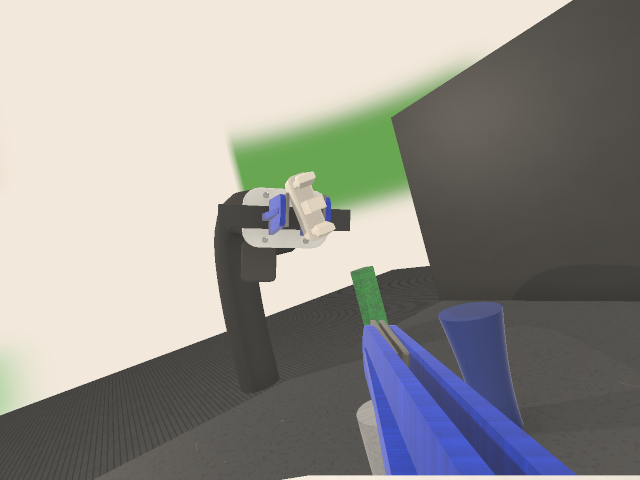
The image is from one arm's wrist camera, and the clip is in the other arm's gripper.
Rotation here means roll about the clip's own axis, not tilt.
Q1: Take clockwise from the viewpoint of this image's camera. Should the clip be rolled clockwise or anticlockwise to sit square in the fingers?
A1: clockwise
